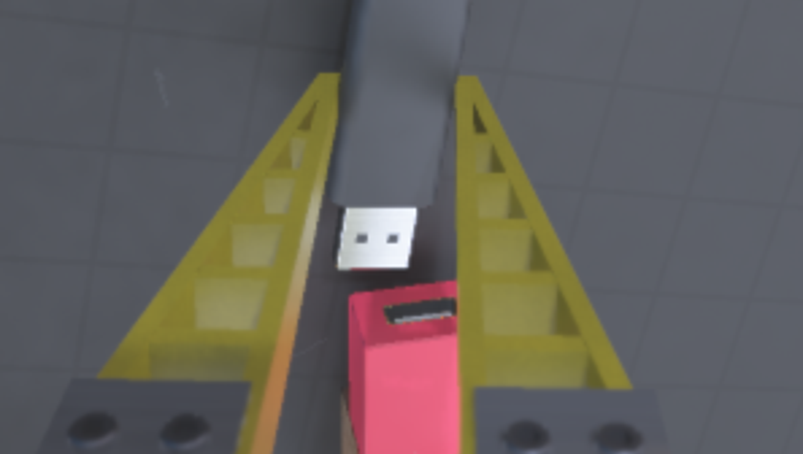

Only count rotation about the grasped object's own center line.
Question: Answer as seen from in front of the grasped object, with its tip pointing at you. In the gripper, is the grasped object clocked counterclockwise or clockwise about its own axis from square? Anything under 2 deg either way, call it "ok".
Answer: clockwise
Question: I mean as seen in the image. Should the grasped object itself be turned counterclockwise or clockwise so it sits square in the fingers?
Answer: clockwise
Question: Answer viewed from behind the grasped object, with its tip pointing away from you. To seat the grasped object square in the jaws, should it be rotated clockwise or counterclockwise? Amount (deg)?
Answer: clockwise, 17.4 deg
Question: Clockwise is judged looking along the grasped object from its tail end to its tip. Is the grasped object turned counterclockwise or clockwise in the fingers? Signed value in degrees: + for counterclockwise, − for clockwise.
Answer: +17.4
